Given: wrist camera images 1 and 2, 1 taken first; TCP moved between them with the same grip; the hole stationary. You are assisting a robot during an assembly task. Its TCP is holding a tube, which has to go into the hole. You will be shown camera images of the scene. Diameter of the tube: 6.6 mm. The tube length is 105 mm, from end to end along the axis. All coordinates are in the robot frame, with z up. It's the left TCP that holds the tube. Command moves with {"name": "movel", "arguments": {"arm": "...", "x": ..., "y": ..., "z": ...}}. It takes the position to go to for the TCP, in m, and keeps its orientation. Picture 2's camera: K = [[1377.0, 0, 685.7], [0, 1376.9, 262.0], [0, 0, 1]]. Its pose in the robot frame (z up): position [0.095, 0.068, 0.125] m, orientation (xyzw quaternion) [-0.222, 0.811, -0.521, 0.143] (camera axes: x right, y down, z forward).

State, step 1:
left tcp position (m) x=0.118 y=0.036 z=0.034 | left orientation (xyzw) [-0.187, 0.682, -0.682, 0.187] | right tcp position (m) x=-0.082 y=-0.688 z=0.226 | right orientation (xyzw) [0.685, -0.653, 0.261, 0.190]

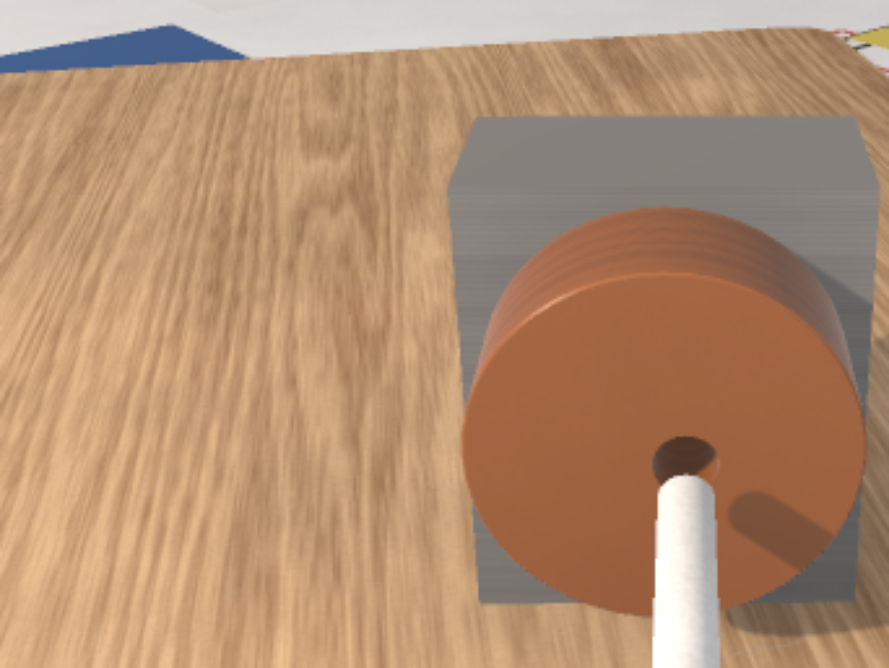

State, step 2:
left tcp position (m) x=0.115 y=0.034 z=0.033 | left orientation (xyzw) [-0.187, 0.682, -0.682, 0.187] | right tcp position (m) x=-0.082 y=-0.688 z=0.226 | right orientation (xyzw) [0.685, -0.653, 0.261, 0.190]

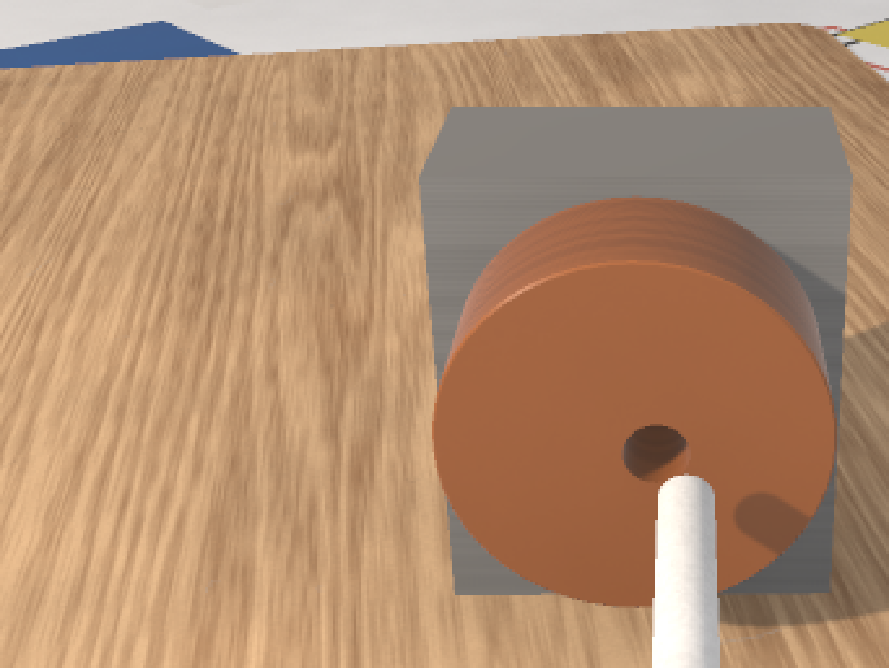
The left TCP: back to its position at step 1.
{"name": "movel", "arguments": {"arm": "left", "x": 0.118, "y": 0.036, "z": 0.034}}
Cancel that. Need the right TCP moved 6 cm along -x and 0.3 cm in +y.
{"name": "movel", "arguments": {"arm": "right", "x": -0.142, "y": -0.685, "z": 0.226}}
